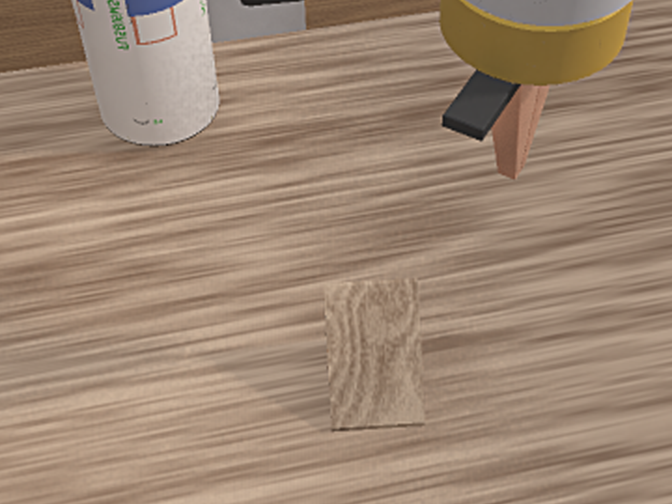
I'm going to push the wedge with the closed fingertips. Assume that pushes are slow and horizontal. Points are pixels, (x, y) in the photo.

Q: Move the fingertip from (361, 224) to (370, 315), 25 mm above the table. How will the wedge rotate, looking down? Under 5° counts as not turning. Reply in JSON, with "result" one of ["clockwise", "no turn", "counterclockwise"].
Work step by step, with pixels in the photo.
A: In the photo, it goes mostly down.
The center of mass is at (373, 350). Projected to the push's height, it's at (373, 337).
The push's line passes through the center of mass.
Pushing down, through the center of mass, slides it with almost no turn.
Answer: {"result": "no turn"}
